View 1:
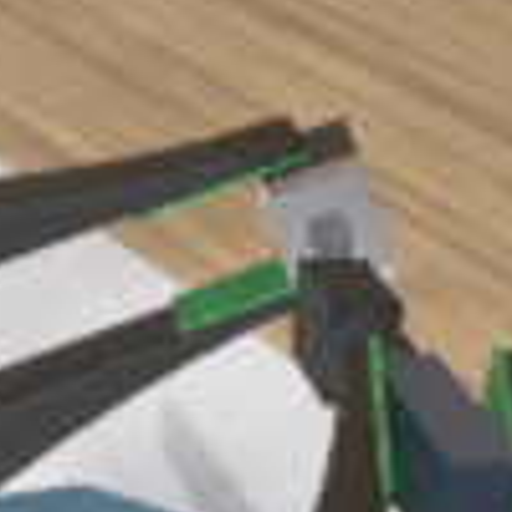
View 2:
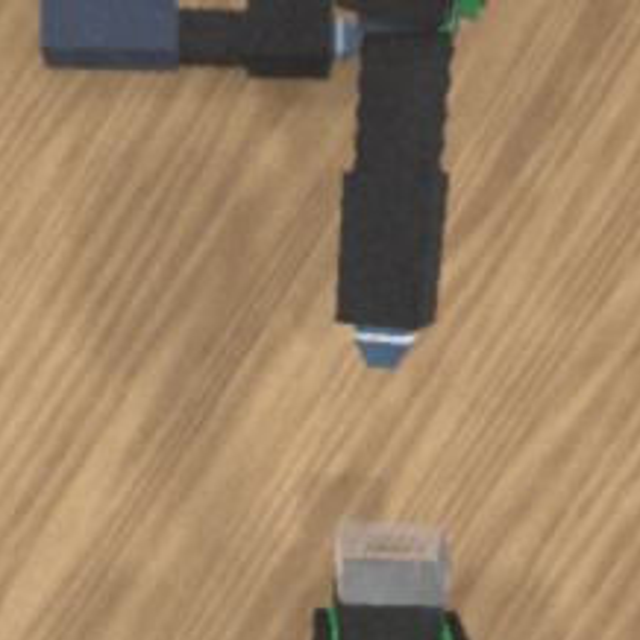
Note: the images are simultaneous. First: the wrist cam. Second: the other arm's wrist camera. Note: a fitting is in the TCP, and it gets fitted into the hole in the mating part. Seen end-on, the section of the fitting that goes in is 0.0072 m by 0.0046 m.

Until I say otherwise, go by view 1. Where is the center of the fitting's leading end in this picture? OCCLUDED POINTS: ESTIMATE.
[316, 291]

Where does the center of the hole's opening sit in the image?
[331, 241]

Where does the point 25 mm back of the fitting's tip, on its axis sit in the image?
[372, 368]

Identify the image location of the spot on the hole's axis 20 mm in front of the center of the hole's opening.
[344, 300]

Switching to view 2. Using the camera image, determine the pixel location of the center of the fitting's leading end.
[382, 366]

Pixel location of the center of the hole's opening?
[393, 543]

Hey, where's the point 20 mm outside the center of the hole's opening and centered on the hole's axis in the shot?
[410, 409]

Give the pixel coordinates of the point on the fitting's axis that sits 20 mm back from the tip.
[395, 185]

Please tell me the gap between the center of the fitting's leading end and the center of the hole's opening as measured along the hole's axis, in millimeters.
26.3

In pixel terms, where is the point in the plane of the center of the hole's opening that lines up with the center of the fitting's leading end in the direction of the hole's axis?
[363, 551]

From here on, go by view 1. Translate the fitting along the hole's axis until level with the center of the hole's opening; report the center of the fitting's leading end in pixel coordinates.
[301, 215]

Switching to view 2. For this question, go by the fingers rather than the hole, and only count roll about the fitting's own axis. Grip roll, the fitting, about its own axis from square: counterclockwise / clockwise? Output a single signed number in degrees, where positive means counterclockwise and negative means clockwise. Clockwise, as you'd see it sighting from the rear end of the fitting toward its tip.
+0.5

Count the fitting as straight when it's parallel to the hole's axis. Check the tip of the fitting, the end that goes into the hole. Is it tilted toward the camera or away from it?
Toward the camera

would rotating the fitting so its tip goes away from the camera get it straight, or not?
yes

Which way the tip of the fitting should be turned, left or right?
It should be turned to the left.

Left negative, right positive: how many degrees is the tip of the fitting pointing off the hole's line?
1.6°

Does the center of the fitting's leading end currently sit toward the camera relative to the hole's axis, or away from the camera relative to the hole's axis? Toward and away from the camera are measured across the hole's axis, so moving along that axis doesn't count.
Toward

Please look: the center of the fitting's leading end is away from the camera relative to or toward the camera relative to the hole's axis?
Toward

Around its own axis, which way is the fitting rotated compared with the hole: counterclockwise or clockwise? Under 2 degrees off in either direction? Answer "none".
Clockwise

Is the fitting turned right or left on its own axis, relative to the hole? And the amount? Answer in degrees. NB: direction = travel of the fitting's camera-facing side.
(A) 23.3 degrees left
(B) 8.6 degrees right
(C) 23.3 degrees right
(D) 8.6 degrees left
A

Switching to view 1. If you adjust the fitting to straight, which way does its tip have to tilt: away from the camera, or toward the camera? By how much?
Toward the camera, 1.5 degrees

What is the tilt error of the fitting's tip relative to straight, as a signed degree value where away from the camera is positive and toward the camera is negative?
+1.5°
